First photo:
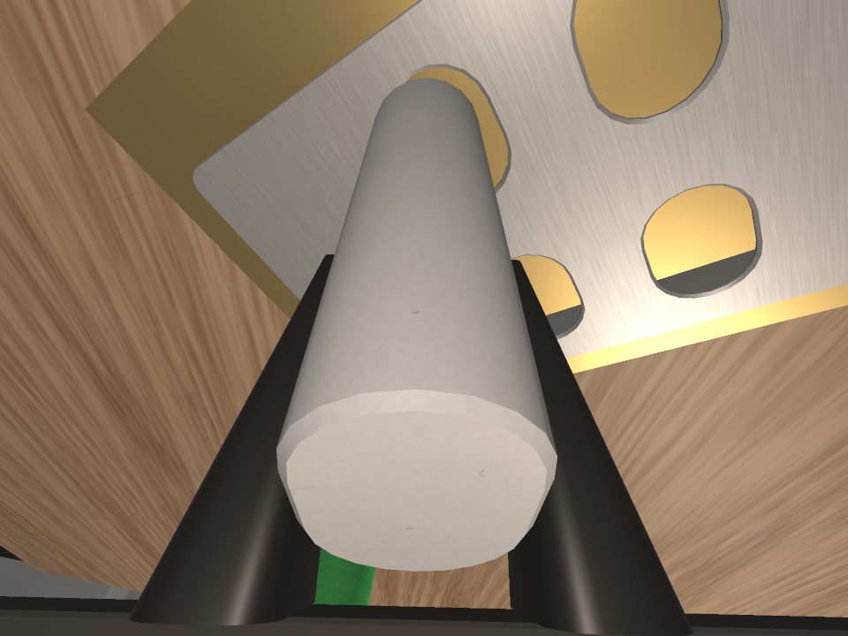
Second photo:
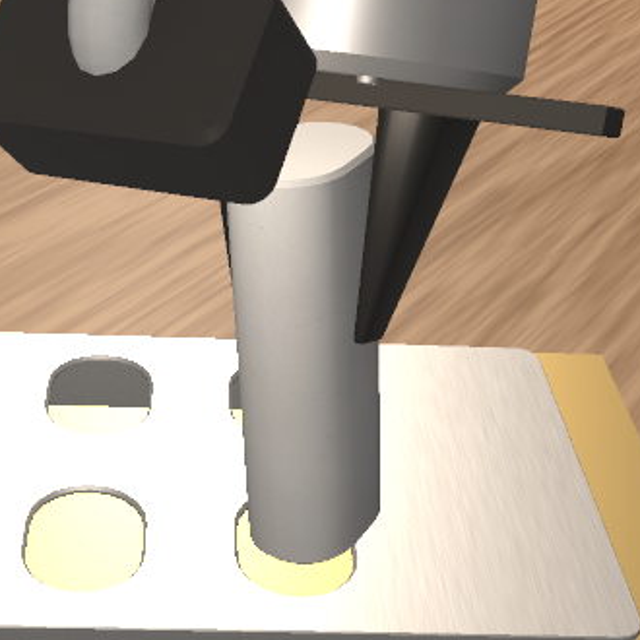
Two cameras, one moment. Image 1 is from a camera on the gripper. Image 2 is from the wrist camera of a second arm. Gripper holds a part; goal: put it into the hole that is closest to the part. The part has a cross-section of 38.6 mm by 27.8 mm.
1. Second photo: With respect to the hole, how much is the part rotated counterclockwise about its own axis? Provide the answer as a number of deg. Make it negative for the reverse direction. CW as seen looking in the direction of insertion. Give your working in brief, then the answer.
Across its tip, its midline runs from (272, 508) to (360, 534)
Matched to the hole, that would run from (265, 524) to (366, 518)
So it's rolled about 33° clockwise
Final answer: -33
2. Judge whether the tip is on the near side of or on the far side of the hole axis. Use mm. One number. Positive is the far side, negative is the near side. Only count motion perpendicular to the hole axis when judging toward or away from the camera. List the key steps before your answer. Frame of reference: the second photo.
The second photo: tip at (315, 521), hole at (294, 540)
The first photo: tip at (425, 154), hole at (448, 143)
Let g be the gap along the axis, d the offset away from the second photo's camera, and s the offset to the right in the second photo
s ≈ 4.8 mm
In the second photo it looks 5.4 mm out along the axis: 0.76 g + 0.65 d - 0.01 s = 5.4
In the first photo it looks -5.1 mm across the axis (right is positive): 0.61 d - 0.79 s = -5.1
Solving: g = 9.0 mm, d = -2.1 mm
Final answer: -2.1
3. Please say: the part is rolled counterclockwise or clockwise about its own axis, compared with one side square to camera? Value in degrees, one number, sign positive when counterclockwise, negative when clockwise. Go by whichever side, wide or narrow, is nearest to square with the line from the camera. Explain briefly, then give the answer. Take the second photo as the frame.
Across its tip, its midline runs from (272, 508) to (360, 534)
Square to the camera, that would run from (265, 523) to (366, 519)
So it's rolled about 30° clockwise
Final answer: -30
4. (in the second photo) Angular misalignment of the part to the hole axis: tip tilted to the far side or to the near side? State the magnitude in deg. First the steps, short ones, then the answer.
If it were straight, the part would be seen about 51° from end-on
It's seen about 54° from end-on
Its back end leans 54 - 51 = 3° to the far side, so its tip points to the near side
Final answer: Near side, 3°
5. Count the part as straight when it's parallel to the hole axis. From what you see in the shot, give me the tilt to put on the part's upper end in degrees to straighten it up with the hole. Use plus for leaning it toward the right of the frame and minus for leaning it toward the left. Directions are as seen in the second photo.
7°
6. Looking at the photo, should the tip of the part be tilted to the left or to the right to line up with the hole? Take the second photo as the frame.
To the left.
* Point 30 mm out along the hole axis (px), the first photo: (435, 189)
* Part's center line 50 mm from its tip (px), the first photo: (422, 257)
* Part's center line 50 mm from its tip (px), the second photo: (309, 347)
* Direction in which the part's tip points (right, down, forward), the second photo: [0.06, 0.86, 0.51]
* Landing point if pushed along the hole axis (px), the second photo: (312, 548)
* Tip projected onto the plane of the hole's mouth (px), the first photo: (430, 142)
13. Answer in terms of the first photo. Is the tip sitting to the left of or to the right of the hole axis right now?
Left
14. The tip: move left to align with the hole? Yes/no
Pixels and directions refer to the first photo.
No
